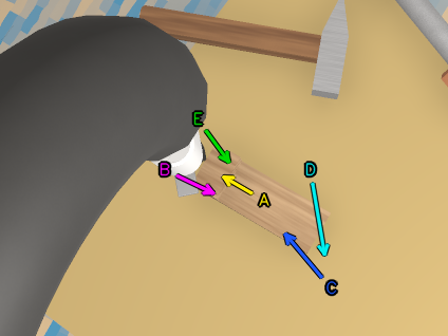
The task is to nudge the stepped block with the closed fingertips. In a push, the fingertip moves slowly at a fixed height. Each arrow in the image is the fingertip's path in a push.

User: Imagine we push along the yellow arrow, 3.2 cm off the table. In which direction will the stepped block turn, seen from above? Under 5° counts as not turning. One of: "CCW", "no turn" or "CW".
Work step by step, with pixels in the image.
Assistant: The push goes from (251, 193) to (223, 177).
In the image, it goes mostly left.
The center of mass is at (250, 193).
The push's line passes through the center of mass.
Pushing left, through the center of mass, slides it with almost no turn.
Answer: no turn
